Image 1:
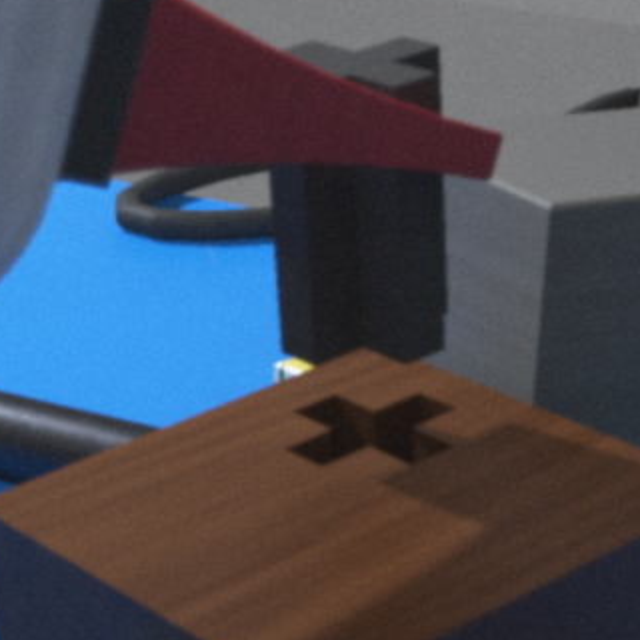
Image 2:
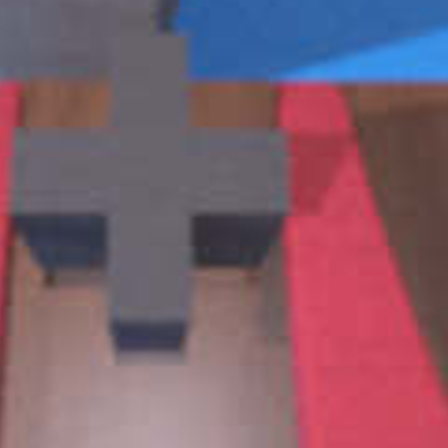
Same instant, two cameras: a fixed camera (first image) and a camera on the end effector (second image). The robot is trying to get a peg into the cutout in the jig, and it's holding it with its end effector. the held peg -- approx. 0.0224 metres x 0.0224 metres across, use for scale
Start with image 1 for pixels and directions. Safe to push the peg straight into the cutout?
Yes. It's lined up and straight, so push it straight in.
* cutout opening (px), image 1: (371, 428)
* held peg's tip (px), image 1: (365, 333)
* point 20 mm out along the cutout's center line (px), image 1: (364, 284)
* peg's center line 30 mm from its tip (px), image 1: (354, 103)
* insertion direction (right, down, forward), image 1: [0.08, 0.88, 0.47]
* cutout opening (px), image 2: (150, 250)
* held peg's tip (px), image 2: (149, 234)
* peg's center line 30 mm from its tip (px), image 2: (149, 181)
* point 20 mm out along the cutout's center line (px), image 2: (150, 223)
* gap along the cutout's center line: 13.4 mm
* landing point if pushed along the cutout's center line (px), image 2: (149, 251)
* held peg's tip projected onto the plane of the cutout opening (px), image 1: (370, 428)
